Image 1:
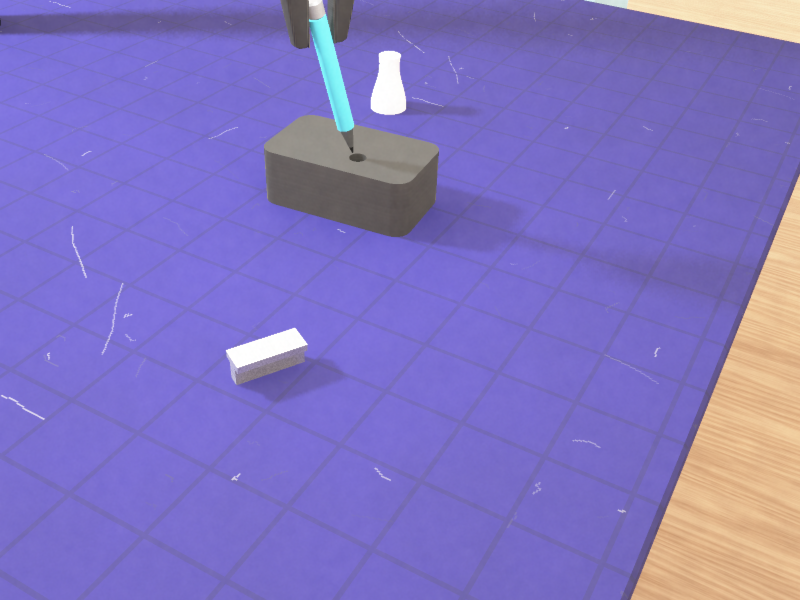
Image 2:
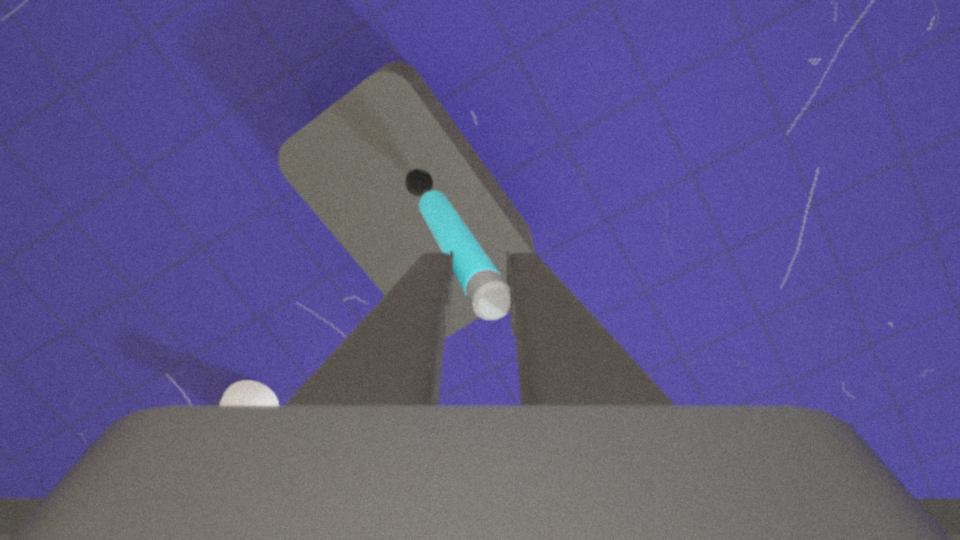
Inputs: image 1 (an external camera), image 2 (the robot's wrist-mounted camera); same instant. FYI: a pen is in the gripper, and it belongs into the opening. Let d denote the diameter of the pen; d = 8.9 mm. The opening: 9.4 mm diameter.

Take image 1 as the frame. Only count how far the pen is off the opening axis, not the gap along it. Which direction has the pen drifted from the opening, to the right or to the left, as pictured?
It has drifted to the left.
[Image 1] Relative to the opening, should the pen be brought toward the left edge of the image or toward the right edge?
It should be brought toward the right edge.
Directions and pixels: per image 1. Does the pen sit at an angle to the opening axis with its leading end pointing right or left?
Right
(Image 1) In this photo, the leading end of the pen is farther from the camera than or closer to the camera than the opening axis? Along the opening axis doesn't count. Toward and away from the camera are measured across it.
Farther
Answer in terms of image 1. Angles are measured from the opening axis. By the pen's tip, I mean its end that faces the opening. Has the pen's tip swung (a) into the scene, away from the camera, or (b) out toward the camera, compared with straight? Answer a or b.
a
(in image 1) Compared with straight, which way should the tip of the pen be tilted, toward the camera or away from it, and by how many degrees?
Toward the camera, 6.5°
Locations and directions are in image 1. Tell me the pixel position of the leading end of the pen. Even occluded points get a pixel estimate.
(352, 152)
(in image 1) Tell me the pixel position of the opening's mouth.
(357, 157)
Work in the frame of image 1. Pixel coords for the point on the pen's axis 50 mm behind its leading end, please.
(330, 69)
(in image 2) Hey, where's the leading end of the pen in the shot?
(424, 190)
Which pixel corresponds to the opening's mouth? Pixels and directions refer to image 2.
(418, 182)
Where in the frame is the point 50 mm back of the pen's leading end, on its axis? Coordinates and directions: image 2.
(457, 242)
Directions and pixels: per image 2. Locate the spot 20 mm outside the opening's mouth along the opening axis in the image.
(413, 200)
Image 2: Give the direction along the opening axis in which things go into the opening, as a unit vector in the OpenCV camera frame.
[0.00, -0.39, 0.92]
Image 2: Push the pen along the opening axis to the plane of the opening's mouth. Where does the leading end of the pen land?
(425, 188)
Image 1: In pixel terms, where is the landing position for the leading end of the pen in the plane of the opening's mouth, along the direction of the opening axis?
(352, 156)
